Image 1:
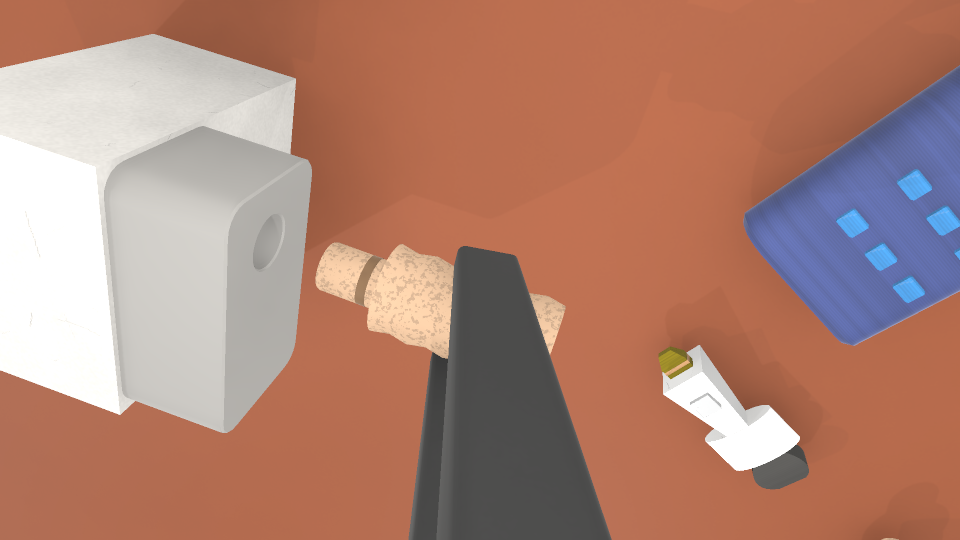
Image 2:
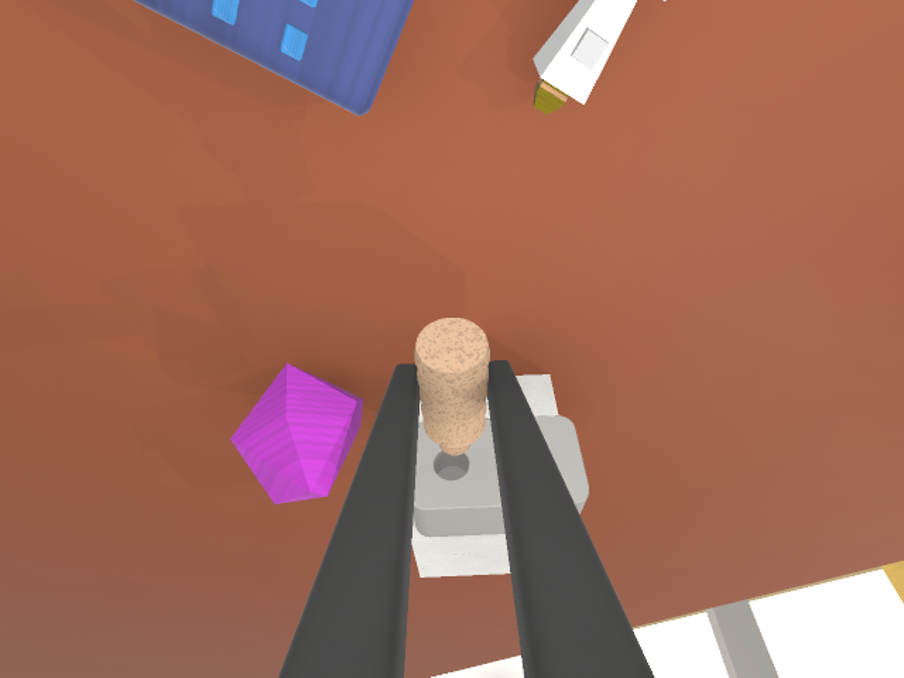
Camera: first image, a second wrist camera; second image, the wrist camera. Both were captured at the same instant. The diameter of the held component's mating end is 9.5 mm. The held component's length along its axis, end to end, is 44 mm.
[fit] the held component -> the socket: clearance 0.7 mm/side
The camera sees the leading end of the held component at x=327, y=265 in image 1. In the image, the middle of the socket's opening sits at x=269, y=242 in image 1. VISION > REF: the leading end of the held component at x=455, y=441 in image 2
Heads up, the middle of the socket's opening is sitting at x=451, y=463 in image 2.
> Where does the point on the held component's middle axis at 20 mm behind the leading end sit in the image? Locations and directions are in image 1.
x=426, y=301
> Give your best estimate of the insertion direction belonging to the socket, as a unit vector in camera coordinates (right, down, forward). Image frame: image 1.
[-0.95, -0.31, 0.08]
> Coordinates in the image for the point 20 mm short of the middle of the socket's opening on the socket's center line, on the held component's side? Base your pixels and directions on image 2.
x=449, y=428
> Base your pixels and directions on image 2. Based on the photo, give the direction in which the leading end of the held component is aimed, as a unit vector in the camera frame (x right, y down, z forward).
[0.01, 0.64, 0.77]
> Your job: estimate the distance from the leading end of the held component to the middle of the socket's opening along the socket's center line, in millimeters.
11.4
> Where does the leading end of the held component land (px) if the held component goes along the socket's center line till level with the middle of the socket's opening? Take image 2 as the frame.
x=455, y=460
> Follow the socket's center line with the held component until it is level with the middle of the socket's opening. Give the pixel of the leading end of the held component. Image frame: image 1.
x=271, y=246
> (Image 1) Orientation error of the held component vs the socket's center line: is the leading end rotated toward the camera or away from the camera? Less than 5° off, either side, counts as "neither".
neither
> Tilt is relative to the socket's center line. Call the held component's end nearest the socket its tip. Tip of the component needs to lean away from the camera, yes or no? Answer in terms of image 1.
No
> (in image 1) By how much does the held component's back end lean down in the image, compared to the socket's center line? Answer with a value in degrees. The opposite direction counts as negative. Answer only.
1
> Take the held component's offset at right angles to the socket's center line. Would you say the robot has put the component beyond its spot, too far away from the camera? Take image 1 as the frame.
Yes
